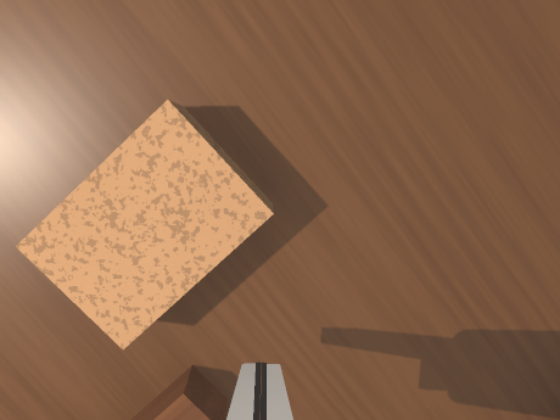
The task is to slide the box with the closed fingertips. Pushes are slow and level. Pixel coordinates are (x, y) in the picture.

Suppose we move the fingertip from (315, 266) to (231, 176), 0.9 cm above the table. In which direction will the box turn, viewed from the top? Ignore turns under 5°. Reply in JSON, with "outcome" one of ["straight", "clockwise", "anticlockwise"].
{"outcome": "anticlockwise"}
